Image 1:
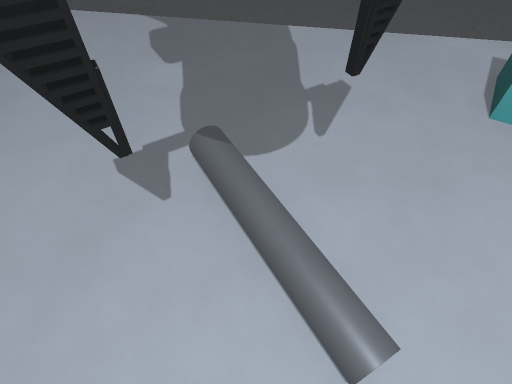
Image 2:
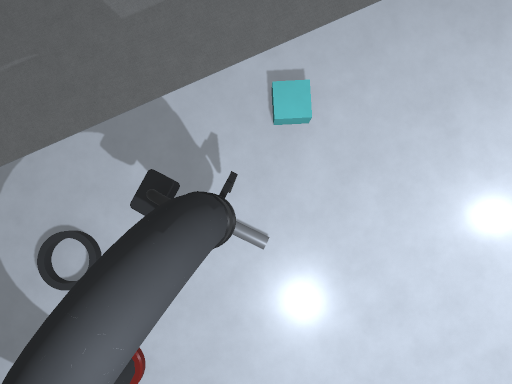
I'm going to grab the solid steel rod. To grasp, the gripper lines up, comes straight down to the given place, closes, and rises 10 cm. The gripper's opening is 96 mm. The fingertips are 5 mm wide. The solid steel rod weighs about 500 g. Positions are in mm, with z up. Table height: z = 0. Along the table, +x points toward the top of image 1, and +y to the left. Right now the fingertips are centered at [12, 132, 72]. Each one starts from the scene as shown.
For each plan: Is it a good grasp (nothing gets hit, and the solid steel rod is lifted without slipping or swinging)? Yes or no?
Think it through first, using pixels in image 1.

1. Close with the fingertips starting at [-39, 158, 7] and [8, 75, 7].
Open fingertips: [193, 300] and [361, 214]
Their height above the table: 7 mm
Way in: clear.
The fingers overlap it by 17 mm from their tips.
Width at the pads: 23 mm
Once gripped, the pads press on it head-on.
Weight: about 500 g
Center of mass: [270, 226], 14 mm horizontally from the middle of where it's gripped
The pads can hold that.
Answer: Yes

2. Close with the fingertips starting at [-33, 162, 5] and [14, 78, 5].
Open fingertips: [187, 288] and [351, 207]
Their height above the table: 5 mm
Way in: clear.
The fingers overlap it by 18 mm from their tips.
Width at the pads: 22 mm
Once gripped, the pads press on it head-on.
Weight: about 500 g
Center of mass: [270, 226], 7 mm horizontally from the middle of where it's gripped
The pads can hold that.
Answer: Yes
